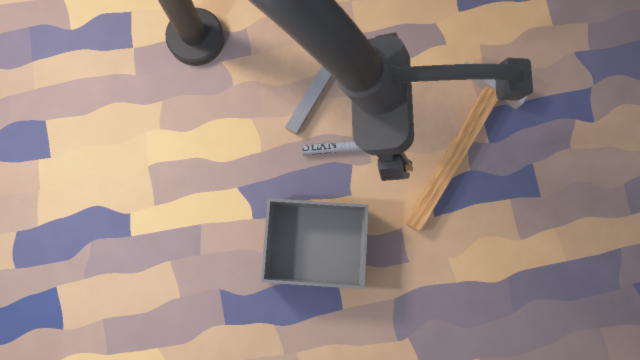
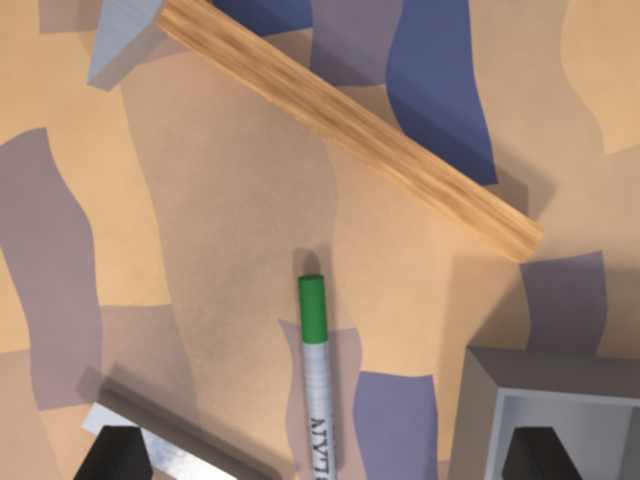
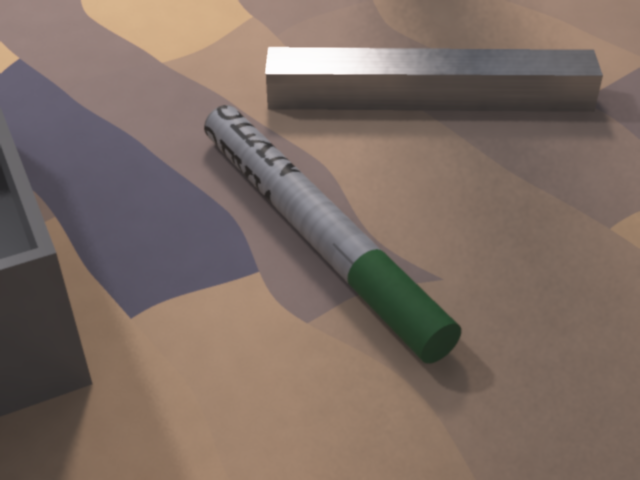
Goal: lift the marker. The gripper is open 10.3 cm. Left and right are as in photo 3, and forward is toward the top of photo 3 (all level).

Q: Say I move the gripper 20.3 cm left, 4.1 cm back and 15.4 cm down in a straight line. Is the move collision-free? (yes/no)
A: no
